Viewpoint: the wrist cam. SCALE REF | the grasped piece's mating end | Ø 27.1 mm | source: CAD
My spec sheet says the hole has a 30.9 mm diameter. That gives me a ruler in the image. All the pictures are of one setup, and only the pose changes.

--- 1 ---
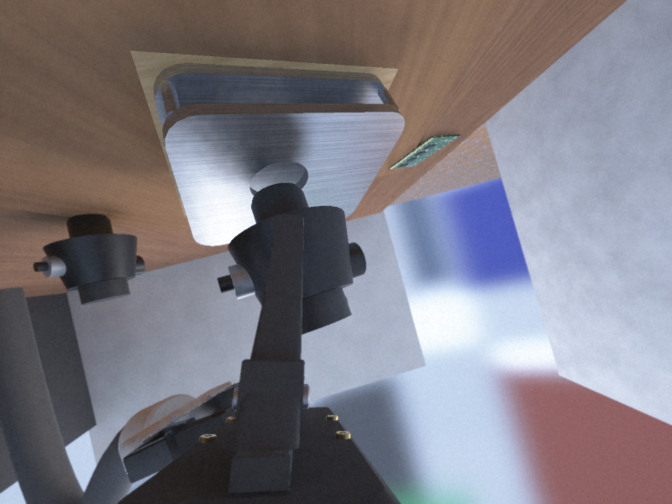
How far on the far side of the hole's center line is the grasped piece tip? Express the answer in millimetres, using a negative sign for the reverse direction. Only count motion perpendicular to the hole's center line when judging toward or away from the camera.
-1
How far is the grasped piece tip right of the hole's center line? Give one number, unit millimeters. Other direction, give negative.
-4

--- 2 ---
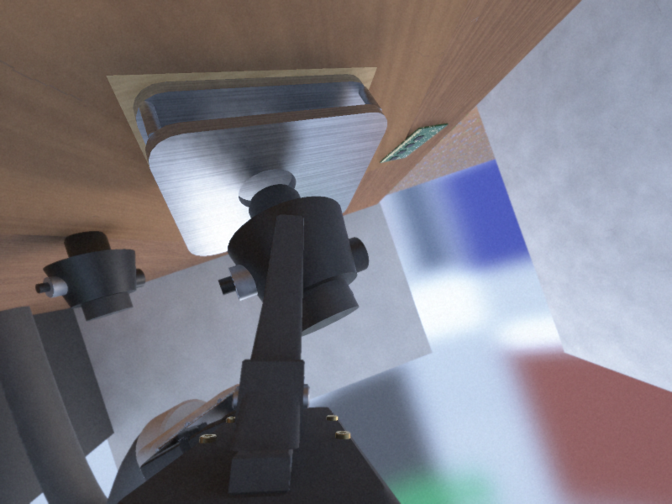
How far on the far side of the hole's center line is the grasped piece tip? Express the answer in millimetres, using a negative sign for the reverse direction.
0
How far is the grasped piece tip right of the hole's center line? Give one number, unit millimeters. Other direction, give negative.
0
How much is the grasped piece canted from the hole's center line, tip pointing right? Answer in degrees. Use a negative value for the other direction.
0

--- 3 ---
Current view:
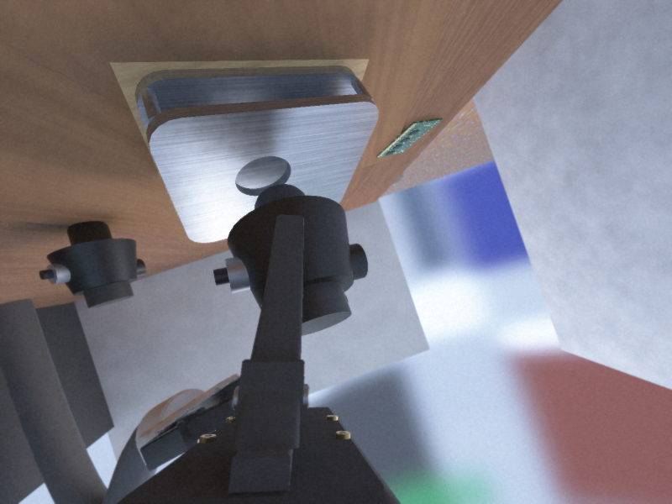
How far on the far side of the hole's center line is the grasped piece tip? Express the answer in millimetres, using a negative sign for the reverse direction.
-1
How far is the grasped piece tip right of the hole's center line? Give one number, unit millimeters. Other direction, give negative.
3
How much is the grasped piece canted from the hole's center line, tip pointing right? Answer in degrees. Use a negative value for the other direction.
6

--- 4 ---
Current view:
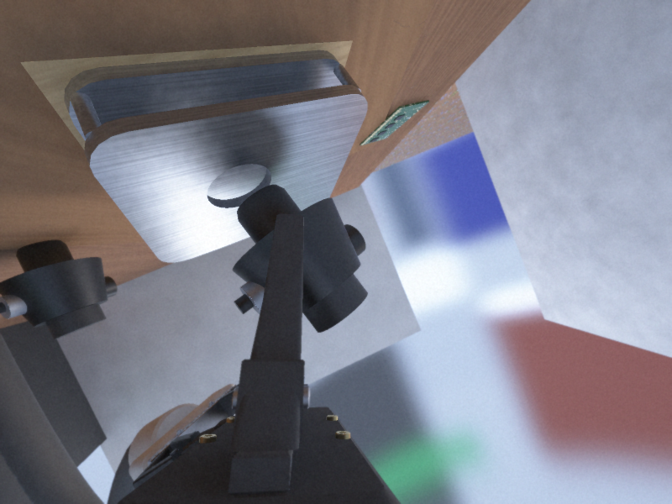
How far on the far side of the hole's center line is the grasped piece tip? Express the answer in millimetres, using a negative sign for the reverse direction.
6
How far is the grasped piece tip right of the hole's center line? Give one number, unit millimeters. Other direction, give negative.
4
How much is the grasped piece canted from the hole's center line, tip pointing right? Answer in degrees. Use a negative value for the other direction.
-8

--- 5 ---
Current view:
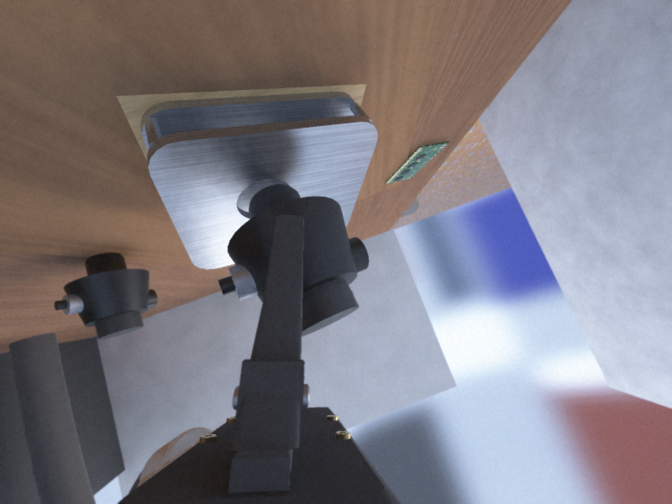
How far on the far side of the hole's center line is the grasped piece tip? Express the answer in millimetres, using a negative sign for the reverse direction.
-6
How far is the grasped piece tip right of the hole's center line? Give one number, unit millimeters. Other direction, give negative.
3
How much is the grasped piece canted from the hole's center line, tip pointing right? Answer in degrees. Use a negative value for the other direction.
0

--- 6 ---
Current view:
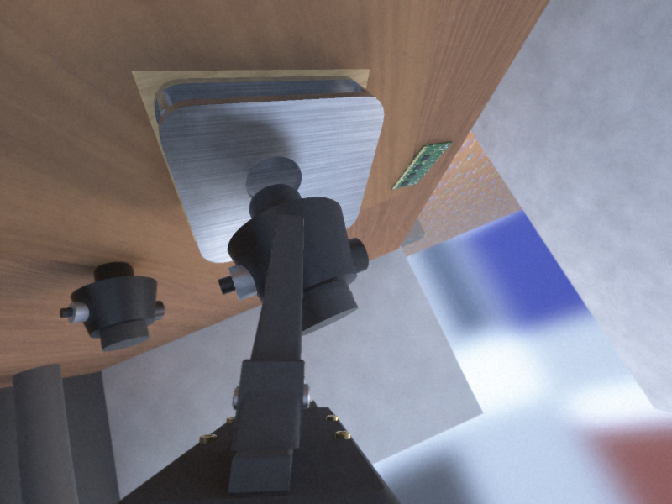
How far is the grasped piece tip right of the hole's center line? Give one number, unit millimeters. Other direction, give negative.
-5

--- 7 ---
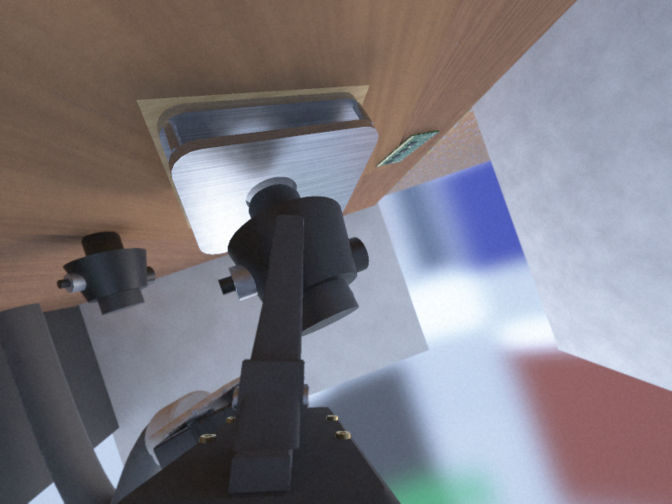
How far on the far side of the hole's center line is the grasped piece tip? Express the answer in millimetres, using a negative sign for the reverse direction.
-16
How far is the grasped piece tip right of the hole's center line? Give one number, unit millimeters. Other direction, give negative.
-1
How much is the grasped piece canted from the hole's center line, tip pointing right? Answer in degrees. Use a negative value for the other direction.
0

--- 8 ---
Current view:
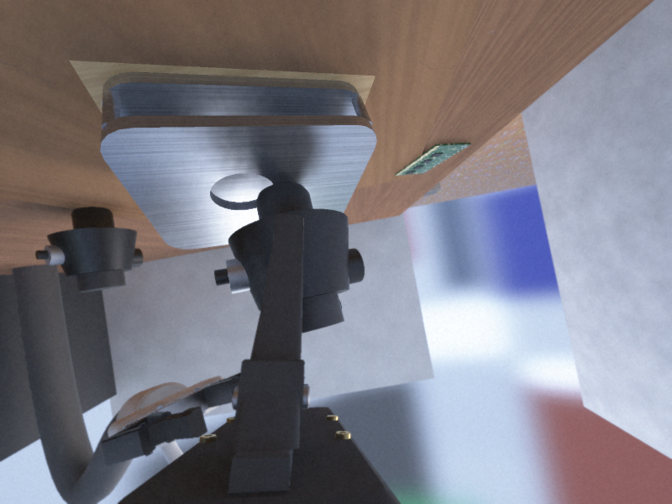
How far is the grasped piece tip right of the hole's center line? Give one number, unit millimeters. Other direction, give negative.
18
